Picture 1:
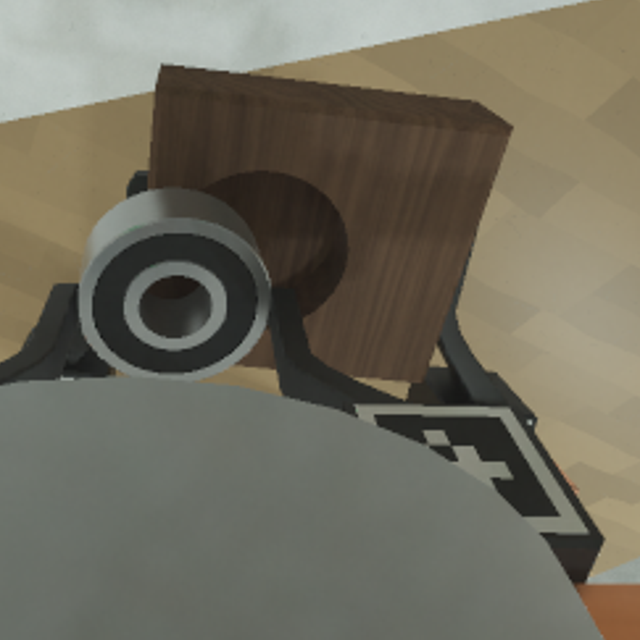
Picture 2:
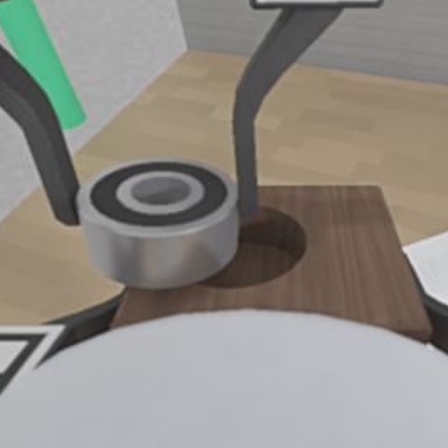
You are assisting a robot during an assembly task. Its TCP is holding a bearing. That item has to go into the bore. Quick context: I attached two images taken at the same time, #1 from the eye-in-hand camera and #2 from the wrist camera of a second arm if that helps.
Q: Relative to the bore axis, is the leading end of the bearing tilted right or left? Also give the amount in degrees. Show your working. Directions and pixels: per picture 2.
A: Leading end at (165, 239)
10 mm back along its center line: (161, 195)
If it were straight, that would be at (156, 195)
The difference has a component of 5.7 px right
At about 5.74 px/mm, that's 5.7 / 5.74 = 1.0 mm
Its rear end leans asin(1.0 / 10) = 6° that way, so its leading end points left
So: Left, 6°
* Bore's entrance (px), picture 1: (257, 256)
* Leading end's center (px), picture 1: (171, 270)
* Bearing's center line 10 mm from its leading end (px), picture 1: (175, 304)
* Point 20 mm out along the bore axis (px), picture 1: (268, 324)
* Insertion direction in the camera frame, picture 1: [0.00, -0.49, 0.87]
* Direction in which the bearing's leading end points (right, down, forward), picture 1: [-0.10, -0.49, 0.87]
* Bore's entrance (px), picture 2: (237, 240)
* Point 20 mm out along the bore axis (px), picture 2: (228, 149)
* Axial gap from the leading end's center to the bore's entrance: 2.4 mm
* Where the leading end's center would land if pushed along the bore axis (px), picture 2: (167, 249)
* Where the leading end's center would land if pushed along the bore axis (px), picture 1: (171, 263)

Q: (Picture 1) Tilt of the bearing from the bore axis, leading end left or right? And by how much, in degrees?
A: Left, 6°

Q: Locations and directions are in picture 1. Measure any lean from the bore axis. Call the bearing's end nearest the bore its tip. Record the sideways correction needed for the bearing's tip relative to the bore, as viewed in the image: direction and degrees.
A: Right, 6°
